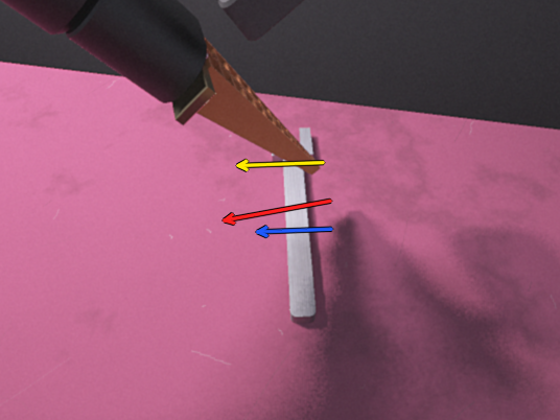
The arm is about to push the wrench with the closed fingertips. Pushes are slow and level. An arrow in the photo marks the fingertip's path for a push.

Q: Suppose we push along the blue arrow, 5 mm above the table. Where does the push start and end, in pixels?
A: From [331, 229] to [258, 231]

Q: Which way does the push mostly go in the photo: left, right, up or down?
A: left

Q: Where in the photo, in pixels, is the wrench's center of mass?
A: [295, 200]

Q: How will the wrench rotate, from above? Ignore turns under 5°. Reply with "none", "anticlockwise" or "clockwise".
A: clockwise
